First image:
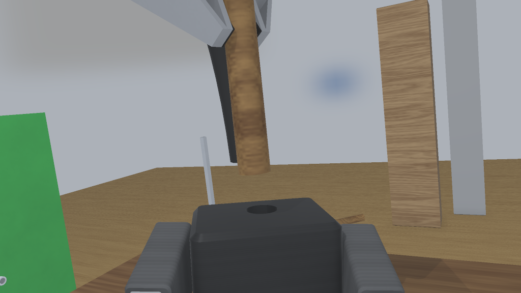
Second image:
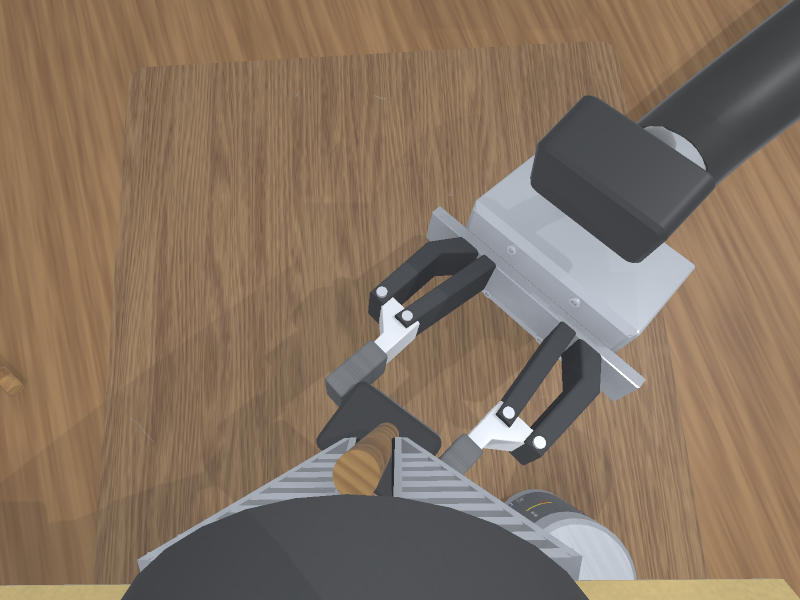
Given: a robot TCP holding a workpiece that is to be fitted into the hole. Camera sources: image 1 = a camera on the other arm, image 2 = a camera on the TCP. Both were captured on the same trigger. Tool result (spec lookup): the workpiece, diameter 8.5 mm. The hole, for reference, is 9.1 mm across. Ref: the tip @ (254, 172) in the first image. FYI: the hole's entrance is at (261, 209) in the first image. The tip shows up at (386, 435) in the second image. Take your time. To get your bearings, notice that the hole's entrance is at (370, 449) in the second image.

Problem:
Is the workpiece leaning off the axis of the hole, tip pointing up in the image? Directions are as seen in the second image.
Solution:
Yes
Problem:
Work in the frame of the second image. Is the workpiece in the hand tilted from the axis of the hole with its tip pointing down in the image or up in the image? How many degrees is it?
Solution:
Up, 4 degrees
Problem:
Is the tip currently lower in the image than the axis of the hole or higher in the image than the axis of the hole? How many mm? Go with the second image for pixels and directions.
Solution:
Higher, 5.0 mm
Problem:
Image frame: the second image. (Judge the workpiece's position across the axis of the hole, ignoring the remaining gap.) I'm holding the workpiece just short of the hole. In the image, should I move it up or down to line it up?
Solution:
down
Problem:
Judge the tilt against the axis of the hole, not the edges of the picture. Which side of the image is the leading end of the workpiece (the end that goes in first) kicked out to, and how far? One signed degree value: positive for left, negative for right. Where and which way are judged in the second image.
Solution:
2°
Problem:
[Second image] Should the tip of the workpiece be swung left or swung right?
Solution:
It should be swung right.
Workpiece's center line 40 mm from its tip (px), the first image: (238, 16)
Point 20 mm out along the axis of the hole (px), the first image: (259, 140)
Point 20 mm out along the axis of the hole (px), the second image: (361, 453)
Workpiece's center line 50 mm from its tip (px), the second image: (370, 456)
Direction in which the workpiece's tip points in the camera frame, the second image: [0.05, 0.19, 0.98]
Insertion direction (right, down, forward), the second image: [0.07, 0.25, 0.97]
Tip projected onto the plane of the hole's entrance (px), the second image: (389, 434)
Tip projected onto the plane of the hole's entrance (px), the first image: (256, 218)
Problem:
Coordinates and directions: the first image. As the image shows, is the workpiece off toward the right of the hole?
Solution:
No
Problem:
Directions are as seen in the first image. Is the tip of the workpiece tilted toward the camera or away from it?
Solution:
toward
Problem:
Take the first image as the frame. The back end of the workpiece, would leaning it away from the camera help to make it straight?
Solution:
No
